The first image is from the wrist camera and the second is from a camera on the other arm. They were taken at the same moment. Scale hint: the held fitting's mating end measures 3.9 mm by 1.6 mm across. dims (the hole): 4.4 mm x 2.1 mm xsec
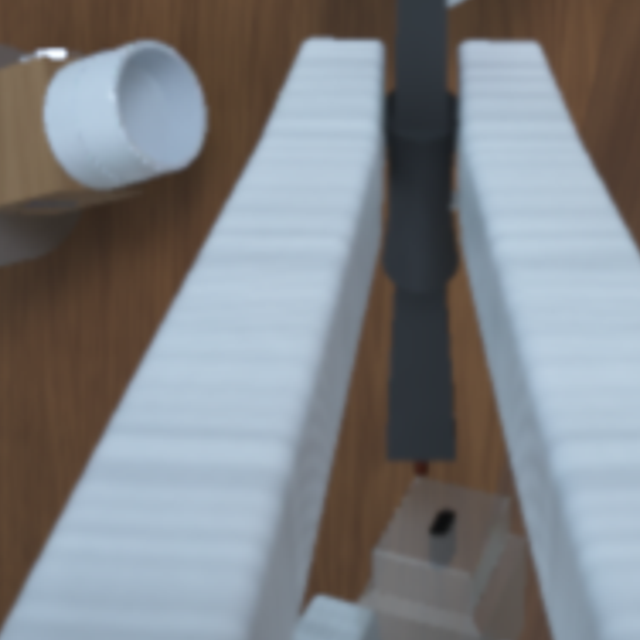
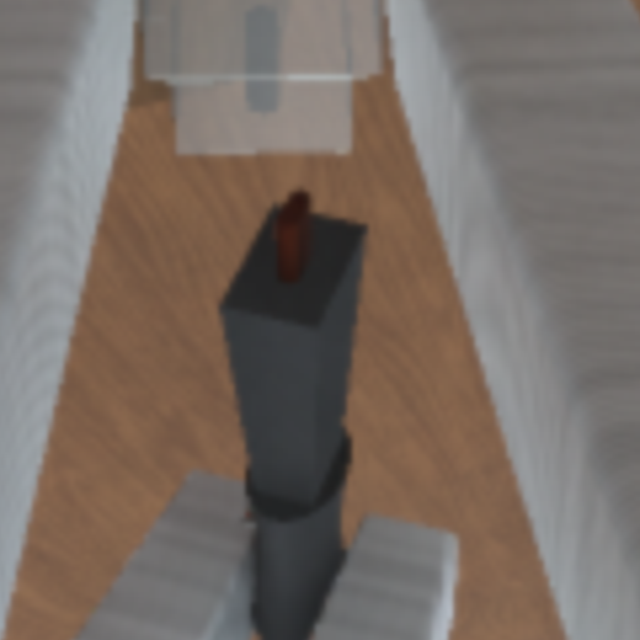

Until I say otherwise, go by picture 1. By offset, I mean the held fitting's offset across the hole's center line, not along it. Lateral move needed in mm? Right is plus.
2.1 mm
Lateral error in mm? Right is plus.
-2.1 mm
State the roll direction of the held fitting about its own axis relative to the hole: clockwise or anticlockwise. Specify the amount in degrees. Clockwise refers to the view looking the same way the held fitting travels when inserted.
Can't tell exactly from this view: probably between 2° clockwise and 29° anticlockwise. I'd look again from closer, or from another side.
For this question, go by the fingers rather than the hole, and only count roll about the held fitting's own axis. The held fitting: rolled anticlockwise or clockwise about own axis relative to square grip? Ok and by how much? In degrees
Hard to tell from this view: probably between 19° clockwise and 11° anticlockwise. A closer look or another angle would help.
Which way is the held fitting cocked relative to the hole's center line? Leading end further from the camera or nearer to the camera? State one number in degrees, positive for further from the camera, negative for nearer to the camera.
-1
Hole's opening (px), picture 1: (442, 522)
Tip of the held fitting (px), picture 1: (421, 464)
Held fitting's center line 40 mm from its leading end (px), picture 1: (420, 115)
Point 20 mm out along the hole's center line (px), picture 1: (441, 375)
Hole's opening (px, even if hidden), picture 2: (263, 91)
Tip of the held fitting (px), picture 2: (293, 208)
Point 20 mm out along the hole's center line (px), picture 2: (270, 320)
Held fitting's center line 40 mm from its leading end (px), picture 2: (301, 591)
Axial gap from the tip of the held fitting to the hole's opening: 8.8 mm
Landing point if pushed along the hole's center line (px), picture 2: (291, 102)
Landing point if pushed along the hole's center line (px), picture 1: (423, 526)
